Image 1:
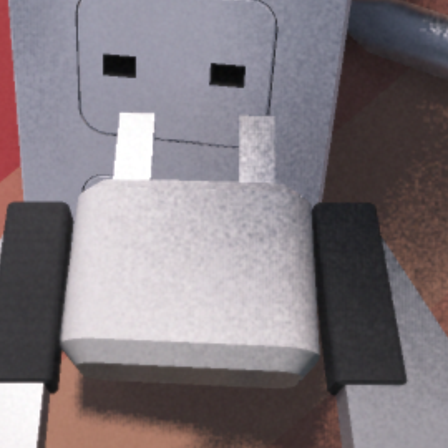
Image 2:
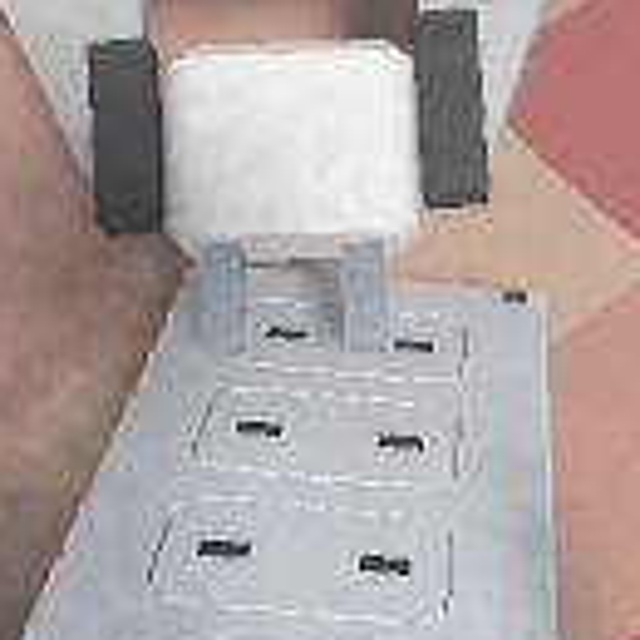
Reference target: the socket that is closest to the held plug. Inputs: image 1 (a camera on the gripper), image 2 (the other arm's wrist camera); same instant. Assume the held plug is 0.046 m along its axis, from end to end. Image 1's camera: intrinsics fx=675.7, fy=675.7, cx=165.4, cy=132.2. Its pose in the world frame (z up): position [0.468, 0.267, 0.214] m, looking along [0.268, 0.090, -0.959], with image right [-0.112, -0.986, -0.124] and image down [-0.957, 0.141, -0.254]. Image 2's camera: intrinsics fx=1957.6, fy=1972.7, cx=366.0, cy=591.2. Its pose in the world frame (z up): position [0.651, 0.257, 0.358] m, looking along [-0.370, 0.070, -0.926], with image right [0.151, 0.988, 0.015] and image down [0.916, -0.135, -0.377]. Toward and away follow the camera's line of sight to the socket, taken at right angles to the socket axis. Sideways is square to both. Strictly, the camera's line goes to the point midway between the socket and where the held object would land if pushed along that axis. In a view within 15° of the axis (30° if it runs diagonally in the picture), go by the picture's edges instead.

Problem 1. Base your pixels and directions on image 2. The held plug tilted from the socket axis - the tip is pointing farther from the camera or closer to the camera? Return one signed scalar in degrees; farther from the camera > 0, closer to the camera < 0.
-35
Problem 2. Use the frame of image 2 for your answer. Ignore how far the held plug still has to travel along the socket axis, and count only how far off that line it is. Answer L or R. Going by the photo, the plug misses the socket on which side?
L
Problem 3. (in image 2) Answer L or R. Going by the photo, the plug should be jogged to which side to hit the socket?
R
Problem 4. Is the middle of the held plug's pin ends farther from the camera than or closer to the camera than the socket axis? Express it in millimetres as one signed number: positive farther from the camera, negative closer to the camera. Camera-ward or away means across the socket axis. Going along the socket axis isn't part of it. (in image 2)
5.1
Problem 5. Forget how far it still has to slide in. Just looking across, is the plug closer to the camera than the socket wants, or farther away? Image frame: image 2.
farther away
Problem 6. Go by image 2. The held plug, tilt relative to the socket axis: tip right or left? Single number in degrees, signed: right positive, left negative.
4
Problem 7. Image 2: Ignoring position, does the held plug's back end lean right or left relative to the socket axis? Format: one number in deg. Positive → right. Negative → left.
-4
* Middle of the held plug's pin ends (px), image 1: [197, 117]
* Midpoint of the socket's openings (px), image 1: [172, 70]
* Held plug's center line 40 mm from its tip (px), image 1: [189, 334]
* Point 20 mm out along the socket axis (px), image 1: [152, 109]
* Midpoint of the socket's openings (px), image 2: [330, 435]
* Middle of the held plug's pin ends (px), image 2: [293, 351]
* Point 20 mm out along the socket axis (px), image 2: [338, 311]
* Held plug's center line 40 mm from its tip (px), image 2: [291, 98]
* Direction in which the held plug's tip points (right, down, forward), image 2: [0.01, 0.99, -0.11]
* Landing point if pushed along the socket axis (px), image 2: [289, 419]
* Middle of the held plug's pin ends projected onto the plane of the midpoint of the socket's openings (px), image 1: [205, 95]
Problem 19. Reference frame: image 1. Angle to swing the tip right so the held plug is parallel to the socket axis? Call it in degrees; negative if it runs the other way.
17
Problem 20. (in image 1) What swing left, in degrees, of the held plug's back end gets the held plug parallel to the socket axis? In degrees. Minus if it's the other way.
17
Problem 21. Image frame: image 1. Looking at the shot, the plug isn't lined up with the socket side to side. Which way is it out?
Right
